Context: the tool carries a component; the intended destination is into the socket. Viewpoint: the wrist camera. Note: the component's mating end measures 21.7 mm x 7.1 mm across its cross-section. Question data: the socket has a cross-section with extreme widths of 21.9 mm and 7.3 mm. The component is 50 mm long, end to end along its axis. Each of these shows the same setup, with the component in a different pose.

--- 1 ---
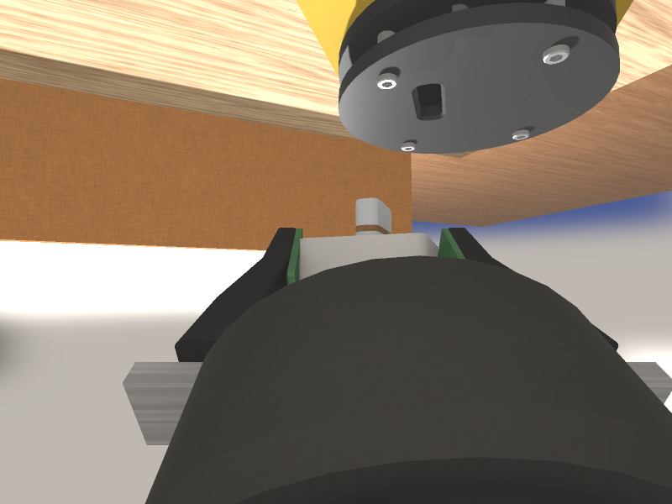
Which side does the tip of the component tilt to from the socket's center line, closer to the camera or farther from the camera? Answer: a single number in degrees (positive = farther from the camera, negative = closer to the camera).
0
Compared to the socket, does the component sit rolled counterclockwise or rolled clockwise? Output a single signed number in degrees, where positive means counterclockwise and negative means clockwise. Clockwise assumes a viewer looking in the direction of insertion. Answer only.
3
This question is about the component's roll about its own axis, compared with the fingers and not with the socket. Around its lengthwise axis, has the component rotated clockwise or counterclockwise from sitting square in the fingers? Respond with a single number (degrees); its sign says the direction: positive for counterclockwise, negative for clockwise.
20

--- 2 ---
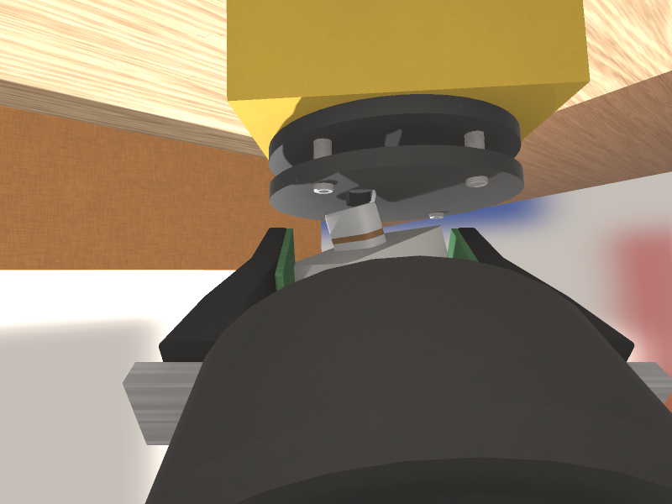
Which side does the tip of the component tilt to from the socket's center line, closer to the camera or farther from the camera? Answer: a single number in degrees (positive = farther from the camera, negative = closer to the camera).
-13
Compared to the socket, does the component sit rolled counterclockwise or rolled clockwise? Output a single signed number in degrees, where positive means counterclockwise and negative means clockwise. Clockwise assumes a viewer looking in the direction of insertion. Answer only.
-34
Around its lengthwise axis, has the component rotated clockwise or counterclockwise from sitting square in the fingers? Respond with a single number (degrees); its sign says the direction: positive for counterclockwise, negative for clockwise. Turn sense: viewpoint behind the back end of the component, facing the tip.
-33

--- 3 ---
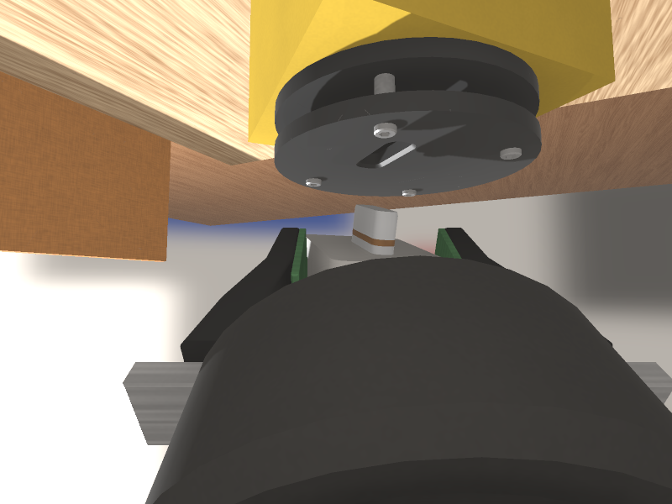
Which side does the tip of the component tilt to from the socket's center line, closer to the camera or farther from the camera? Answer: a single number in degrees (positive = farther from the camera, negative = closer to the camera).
-16
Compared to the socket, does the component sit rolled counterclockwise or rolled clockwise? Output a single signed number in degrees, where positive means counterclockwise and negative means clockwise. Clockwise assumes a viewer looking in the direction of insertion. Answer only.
6
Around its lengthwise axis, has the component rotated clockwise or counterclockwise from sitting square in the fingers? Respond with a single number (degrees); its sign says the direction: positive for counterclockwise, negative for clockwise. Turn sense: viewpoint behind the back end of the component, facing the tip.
-16

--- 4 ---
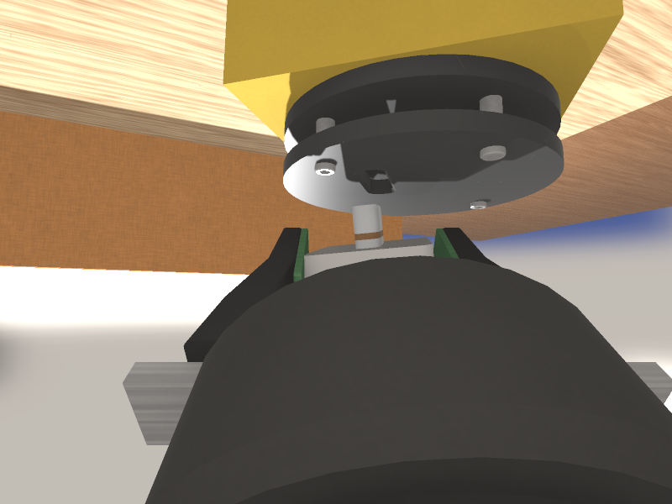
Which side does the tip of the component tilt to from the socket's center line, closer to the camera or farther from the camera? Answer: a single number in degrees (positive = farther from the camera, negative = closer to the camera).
-11
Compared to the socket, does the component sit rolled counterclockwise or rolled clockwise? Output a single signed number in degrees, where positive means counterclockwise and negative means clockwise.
-5
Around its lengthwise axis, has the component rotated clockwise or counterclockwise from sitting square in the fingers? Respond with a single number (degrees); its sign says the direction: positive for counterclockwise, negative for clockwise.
11

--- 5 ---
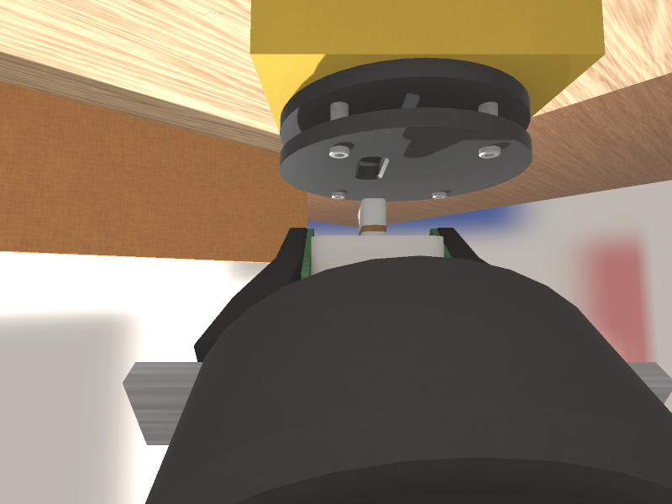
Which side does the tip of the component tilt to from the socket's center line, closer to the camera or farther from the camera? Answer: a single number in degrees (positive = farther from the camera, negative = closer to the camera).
0
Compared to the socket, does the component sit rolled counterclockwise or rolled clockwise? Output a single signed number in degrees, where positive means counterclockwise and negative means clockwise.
0
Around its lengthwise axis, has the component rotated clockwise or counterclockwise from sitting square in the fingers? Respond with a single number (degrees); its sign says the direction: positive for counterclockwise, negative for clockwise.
0

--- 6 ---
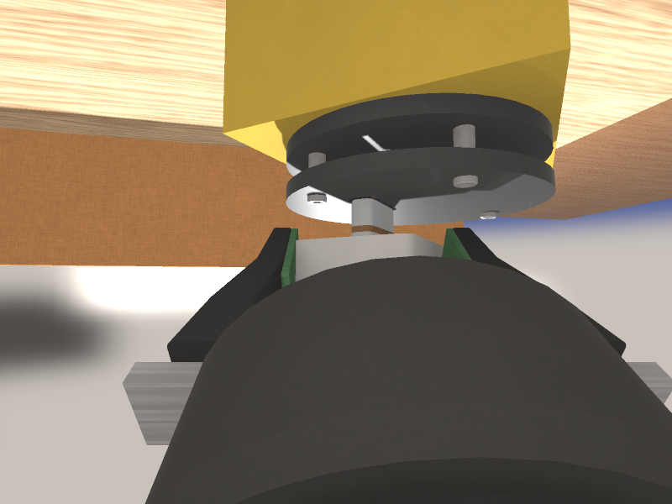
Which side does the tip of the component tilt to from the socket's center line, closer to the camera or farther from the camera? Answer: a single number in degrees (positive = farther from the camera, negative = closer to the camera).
0
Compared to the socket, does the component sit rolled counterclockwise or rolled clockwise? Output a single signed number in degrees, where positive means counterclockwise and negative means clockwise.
0
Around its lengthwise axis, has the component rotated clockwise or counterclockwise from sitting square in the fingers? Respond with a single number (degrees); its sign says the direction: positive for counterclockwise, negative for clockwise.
28

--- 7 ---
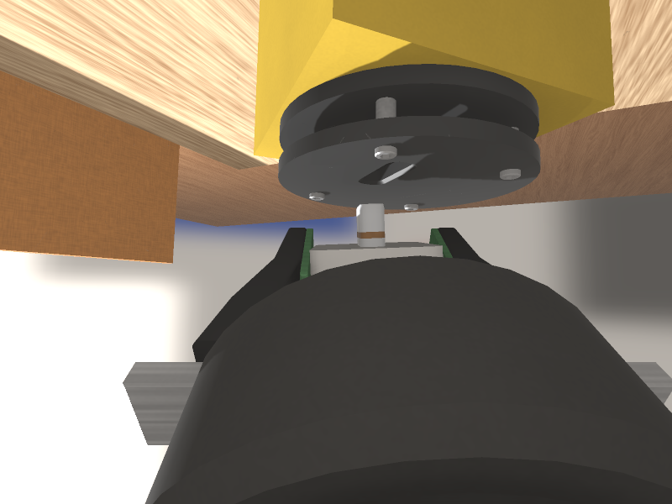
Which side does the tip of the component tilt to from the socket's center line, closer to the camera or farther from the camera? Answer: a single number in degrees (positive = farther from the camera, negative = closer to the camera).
-9
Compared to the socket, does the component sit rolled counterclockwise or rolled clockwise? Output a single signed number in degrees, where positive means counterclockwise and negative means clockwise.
22
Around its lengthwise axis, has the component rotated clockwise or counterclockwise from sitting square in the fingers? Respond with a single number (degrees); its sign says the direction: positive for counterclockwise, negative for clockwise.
0

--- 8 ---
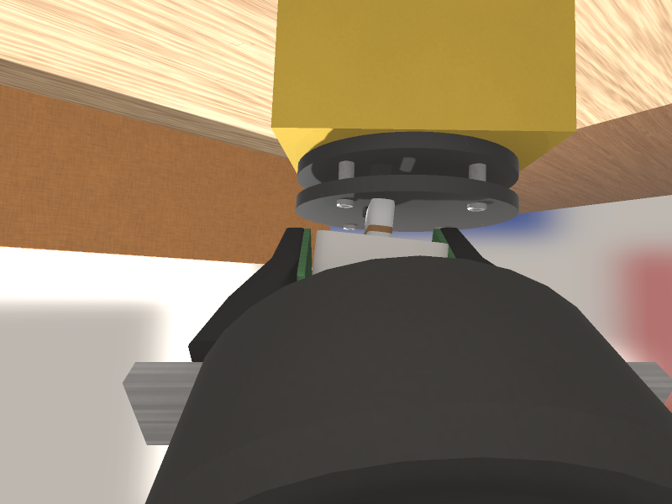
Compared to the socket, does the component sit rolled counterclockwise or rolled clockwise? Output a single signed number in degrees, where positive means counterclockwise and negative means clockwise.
-4
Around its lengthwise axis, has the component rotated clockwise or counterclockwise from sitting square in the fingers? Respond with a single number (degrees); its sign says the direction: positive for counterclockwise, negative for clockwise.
0
